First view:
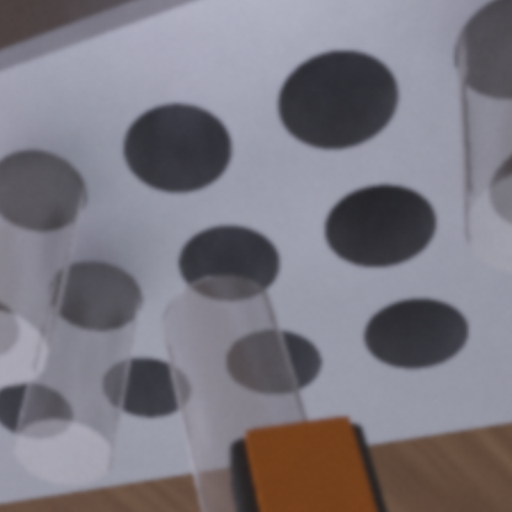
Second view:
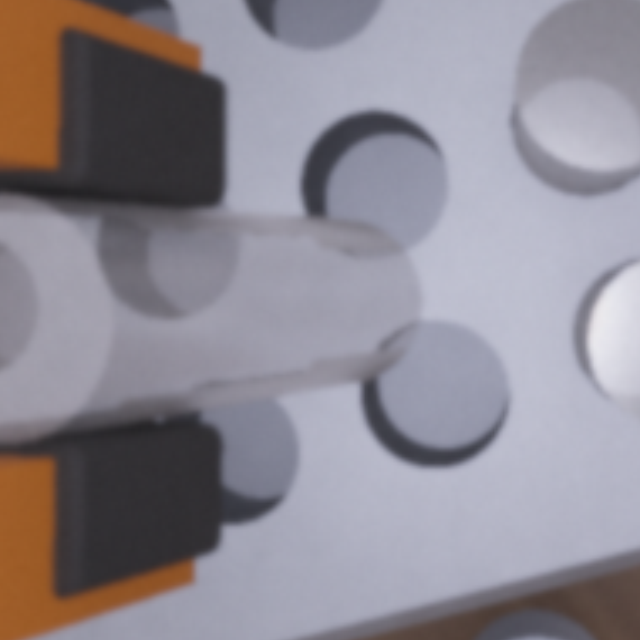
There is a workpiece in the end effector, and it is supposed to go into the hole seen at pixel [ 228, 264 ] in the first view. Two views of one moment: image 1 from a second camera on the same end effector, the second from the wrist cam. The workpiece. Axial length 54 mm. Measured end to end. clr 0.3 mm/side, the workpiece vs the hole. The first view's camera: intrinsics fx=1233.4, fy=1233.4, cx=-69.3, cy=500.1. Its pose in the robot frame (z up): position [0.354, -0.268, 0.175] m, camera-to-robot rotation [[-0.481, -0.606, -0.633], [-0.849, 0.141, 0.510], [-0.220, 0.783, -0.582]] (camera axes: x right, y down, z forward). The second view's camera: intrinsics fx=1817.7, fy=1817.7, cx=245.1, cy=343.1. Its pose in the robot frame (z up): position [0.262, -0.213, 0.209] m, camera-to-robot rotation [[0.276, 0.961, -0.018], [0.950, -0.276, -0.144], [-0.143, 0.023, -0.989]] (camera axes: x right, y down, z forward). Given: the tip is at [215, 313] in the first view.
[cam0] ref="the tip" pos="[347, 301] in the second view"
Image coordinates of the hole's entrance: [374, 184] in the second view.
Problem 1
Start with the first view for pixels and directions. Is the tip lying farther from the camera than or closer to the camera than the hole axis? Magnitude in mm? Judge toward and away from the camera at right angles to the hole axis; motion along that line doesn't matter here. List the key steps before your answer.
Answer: Tip at [215, 313], hole at [228, 264]
Gap along the axis ≈ 20.9 mm
Pushed straight in, it lands at [229, 201]
Its miss has a component of 62.9 px closer to the camera
Scale that way ≈ 5.95 px/mm
Offset = 62.9 / 5.95 = 10.6 mm
=> 10.6 mm closer
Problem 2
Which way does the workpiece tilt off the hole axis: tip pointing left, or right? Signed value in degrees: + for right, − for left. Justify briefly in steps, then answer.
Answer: Tip at [215, 313]
10 mm back along its center line: [230, 371]
If it were straight, that would be at [208, 374]
The difference has a component of 22.3 px right
At about 8.98 px/mm, that's 22.3 / 8.98 = 2.5 mm
Its rear end leans asin(2.5 / 10) = 14° that way, so its tip points left
=> -14
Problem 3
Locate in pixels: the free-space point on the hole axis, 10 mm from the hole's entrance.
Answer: [222, 315]
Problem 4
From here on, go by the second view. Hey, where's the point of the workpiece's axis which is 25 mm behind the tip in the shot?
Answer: [221, 308]
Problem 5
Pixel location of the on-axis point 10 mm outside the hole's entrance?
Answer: [365, 177]
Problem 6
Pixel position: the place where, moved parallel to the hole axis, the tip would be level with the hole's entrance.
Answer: [367, 301]
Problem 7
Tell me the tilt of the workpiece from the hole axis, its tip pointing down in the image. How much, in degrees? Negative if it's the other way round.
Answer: -1
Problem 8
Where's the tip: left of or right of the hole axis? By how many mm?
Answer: 0.5 mm left
